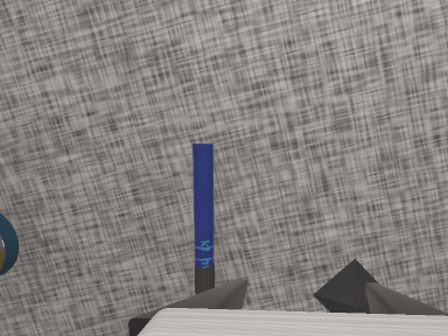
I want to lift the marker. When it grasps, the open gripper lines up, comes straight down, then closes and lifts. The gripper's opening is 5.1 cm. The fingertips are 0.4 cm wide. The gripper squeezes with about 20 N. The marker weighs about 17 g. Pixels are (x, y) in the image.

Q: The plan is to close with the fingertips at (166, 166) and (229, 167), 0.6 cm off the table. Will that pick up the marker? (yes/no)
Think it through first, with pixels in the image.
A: Way in: clear.
The fingers overlap it by 1.0 cm from their tips.
Width at the pads: 1.5 cm
Once gripped, the pads press on it head-on.
Weight: about 17 g
Center of mass: (204, 229), 5.1 cm horizontally from the middle of where it's gripped
The pads can hold that.
Answer: yes
